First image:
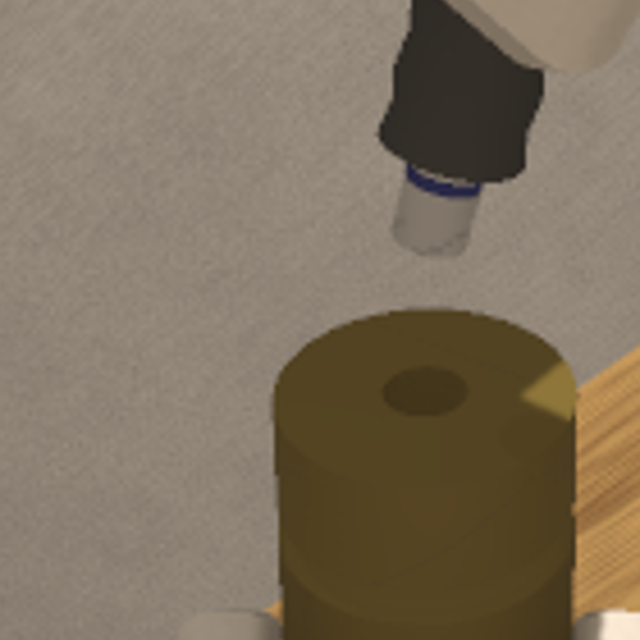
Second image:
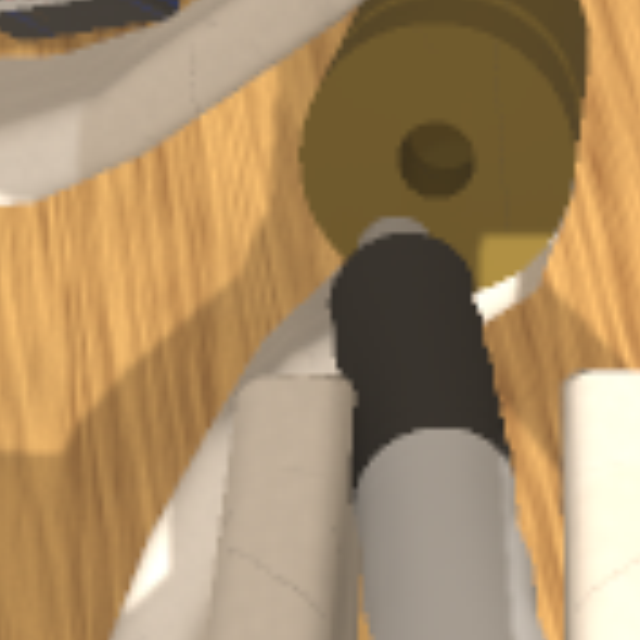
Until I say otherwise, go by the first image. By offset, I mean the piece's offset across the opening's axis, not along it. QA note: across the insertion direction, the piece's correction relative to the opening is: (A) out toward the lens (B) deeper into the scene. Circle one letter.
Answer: B
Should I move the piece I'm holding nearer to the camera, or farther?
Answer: I should move it farther.
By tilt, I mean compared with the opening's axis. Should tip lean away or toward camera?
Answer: away
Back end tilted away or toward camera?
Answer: away
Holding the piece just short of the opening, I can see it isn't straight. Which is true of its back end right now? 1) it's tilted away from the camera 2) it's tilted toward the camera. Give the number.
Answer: 1
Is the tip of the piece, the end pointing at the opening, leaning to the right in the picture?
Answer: No
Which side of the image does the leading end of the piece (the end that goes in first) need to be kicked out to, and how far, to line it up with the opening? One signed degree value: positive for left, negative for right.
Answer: -14°
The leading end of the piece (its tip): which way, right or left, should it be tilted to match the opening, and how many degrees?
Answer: Right, 14°
